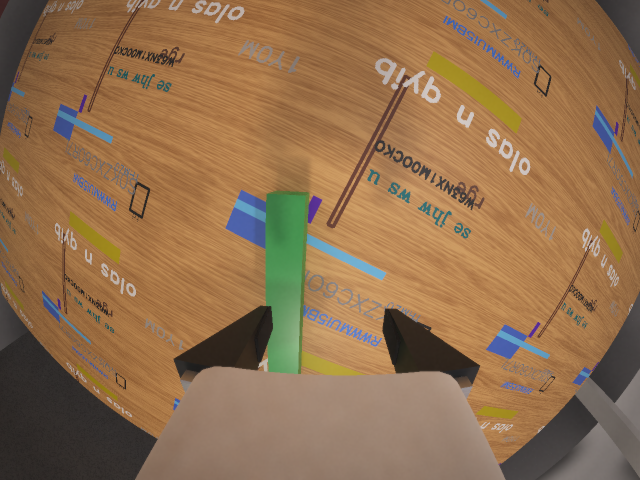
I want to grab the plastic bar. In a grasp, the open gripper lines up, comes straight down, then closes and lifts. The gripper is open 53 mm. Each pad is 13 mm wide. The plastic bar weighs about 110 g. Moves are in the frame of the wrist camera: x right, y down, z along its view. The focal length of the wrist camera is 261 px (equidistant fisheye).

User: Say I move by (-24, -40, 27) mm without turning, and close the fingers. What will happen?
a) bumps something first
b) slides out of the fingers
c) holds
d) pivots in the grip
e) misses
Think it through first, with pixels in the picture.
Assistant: Open fingertips: (239, 233) and (331, 235)
Their height above the table: 34 mm
Way in: clear.
Between the pads: nothing. They close 5 mm short of it.
Answer: e
